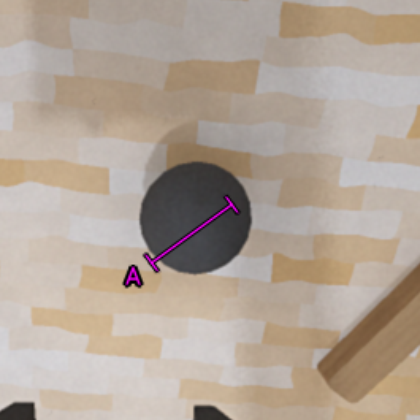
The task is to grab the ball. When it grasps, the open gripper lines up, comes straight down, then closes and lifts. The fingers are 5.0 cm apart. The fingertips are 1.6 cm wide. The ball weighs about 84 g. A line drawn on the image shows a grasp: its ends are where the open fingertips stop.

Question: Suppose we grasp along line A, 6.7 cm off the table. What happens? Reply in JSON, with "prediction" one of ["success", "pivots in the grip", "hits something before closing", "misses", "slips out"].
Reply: {"prediction": "misses"}
